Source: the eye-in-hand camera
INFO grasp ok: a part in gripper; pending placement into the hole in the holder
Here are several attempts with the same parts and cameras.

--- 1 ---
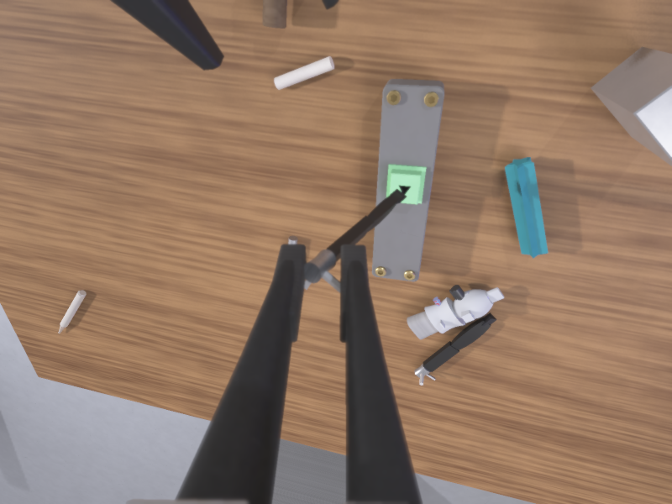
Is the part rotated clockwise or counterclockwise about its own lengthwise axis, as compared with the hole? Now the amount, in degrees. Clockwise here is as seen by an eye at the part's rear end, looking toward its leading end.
Clockwise, 28°
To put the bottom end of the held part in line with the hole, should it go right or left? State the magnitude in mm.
Right, 1 mm

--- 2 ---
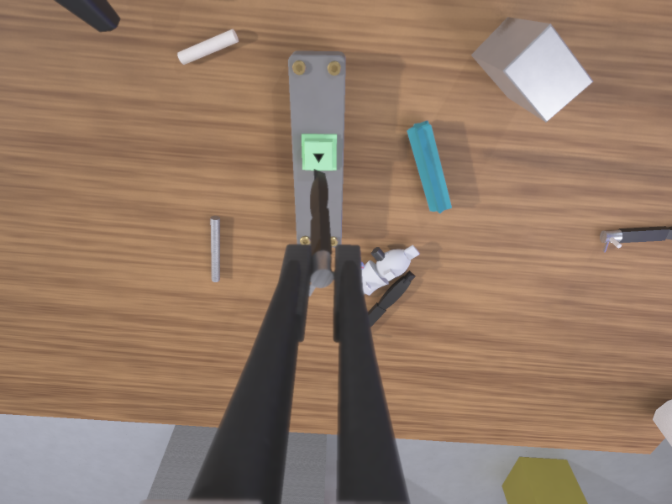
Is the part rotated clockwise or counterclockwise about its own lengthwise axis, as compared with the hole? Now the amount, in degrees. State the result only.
Clockwise, 25°
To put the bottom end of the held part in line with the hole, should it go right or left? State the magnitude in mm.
Left, 1 mm

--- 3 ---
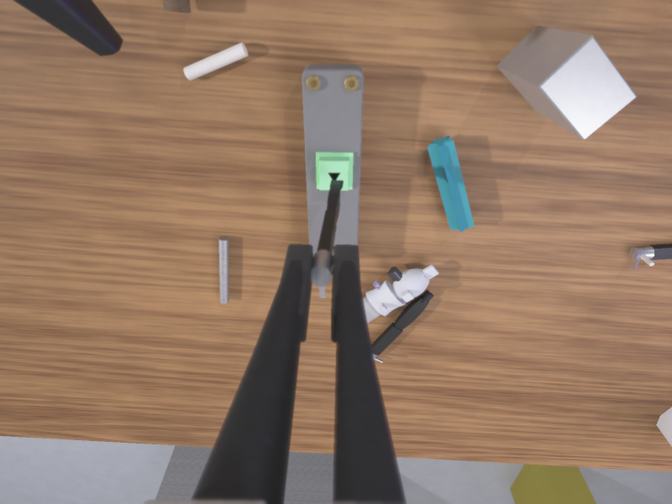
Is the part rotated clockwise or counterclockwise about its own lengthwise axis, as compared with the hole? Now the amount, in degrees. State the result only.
0°
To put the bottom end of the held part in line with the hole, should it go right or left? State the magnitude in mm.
Left, 2 mm

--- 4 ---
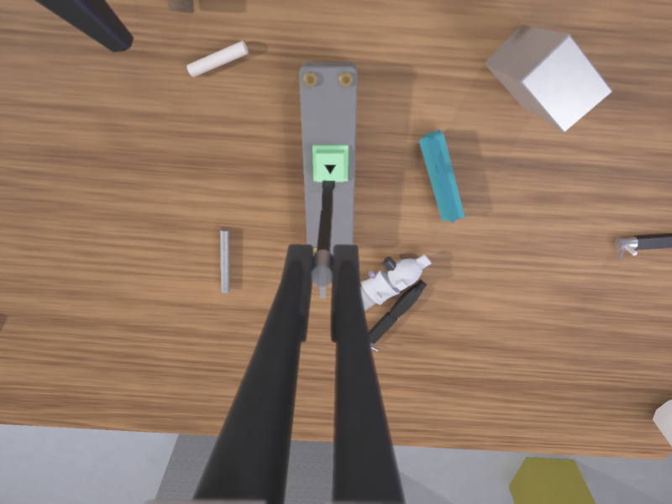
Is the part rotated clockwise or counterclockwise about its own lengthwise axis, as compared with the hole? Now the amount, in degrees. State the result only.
0°
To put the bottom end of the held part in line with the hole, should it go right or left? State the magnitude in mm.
0 mm

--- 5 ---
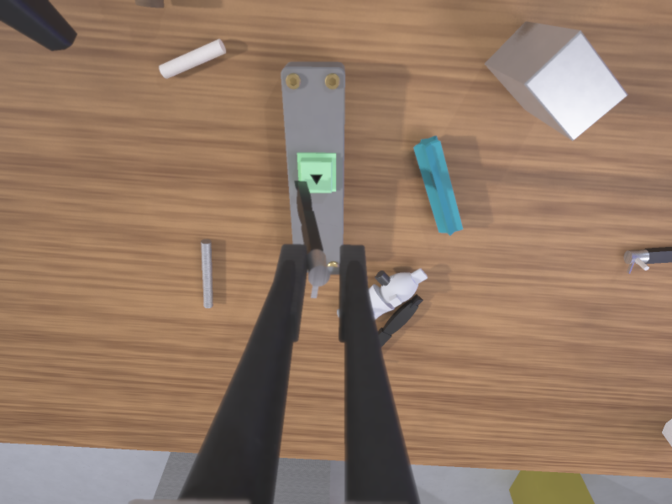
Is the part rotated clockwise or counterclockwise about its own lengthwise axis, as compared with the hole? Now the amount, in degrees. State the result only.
Clockwise, 9°
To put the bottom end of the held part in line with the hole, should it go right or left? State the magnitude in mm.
Right, 7 mm

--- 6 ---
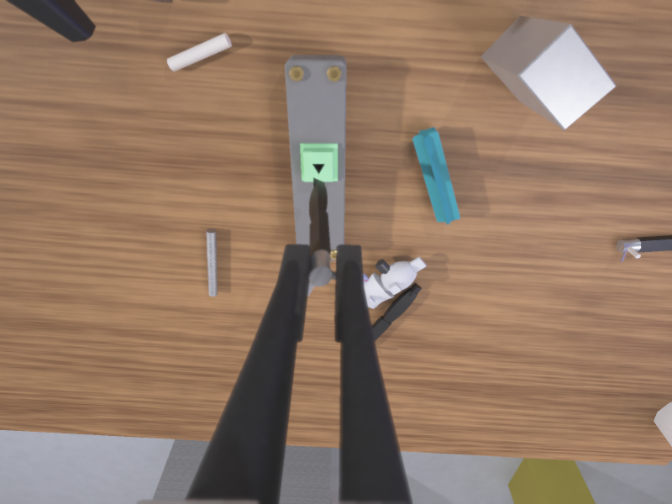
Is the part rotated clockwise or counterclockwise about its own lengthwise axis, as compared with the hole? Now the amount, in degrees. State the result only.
Clockwise, 27°

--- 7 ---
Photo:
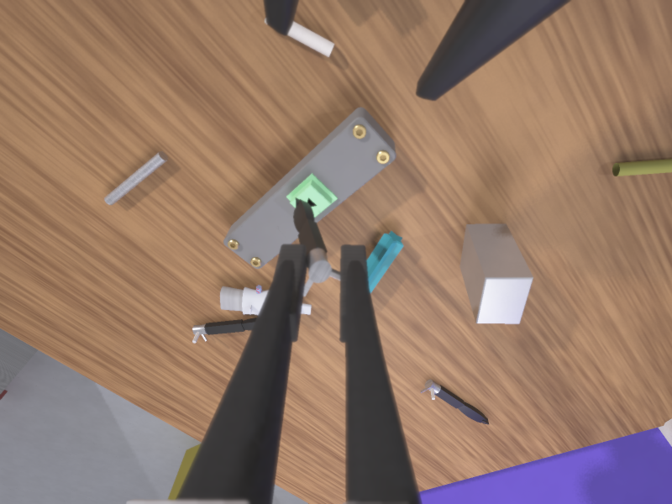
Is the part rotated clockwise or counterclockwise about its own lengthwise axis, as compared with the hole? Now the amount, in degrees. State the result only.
Counterclockwise, 16°
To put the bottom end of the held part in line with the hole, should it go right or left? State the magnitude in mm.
Right, 6 mm

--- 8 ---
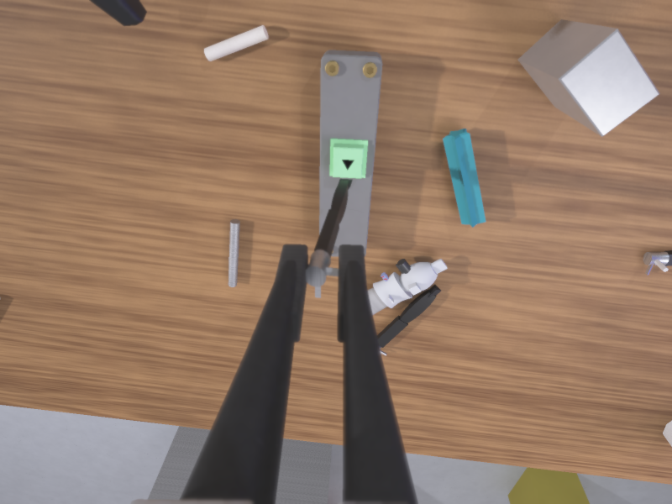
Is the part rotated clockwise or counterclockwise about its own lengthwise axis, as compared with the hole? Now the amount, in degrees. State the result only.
Counterclockwise, 2°
